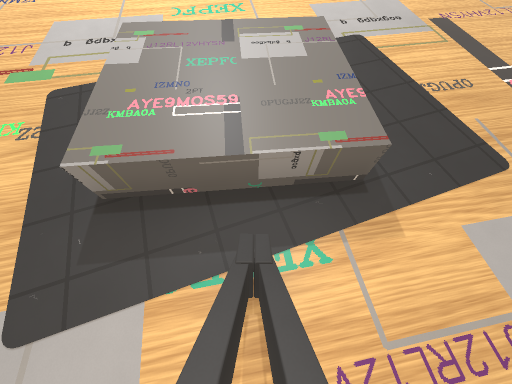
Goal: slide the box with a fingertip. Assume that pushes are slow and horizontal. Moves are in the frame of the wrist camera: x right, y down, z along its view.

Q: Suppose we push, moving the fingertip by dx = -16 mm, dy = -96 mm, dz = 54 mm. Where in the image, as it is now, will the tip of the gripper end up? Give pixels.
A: [236, 124]

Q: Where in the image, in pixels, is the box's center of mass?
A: [230, 93]

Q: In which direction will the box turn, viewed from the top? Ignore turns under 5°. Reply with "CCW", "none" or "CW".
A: none

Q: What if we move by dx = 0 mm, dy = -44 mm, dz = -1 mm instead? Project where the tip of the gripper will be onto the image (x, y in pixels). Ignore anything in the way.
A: [254, 179]
